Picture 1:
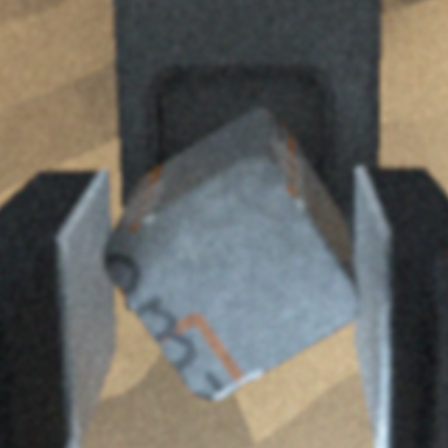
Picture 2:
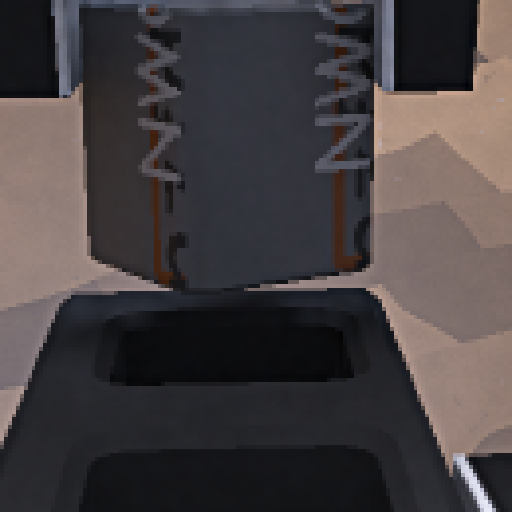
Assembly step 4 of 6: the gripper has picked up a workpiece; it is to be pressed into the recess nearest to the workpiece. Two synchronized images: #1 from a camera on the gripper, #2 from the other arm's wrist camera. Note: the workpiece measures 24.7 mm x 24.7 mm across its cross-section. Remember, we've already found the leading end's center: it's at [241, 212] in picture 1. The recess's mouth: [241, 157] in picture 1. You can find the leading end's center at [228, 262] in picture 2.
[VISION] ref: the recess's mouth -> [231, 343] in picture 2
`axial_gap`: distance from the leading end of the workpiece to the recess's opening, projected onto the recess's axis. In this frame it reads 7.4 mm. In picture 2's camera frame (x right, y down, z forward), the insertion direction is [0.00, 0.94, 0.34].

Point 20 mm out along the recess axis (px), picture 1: [237, 192]
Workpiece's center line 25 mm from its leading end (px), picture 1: [233, 274]
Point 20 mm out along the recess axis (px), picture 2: [227, 158]
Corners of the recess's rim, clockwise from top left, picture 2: [121, 314], [339, 310], [359, 375], [104, 381]
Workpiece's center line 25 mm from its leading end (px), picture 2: [225, 30]
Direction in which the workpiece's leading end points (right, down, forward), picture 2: [-0.01, 0.95, 0.32]
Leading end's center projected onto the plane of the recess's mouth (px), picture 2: [230, 326]
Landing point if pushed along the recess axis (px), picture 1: [242, 198]
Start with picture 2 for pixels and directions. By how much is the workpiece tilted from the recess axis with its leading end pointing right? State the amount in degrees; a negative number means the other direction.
-0.6
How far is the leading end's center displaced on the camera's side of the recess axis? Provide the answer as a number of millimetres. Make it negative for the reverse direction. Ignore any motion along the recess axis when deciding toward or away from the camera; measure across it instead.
-6.5
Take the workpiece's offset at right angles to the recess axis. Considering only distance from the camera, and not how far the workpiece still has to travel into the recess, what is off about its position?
It is too far from the camera
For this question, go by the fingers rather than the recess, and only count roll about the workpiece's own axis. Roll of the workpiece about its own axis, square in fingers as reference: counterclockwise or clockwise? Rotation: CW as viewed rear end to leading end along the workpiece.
Counterclockwise
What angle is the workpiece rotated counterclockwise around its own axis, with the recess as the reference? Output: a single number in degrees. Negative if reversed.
+31.8
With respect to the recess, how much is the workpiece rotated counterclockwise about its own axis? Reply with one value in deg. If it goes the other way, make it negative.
+31.8
